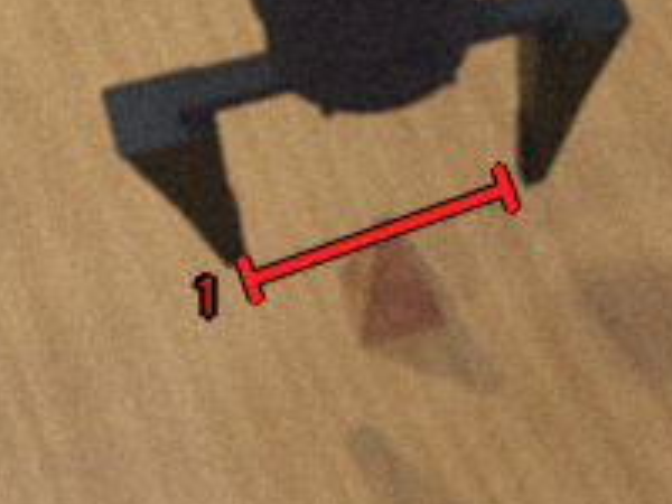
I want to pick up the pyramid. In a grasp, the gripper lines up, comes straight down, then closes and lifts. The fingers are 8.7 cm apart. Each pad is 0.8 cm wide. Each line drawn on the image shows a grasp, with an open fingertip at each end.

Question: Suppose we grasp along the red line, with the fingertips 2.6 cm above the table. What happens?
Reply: It's held firmly, and lifts cleanly.
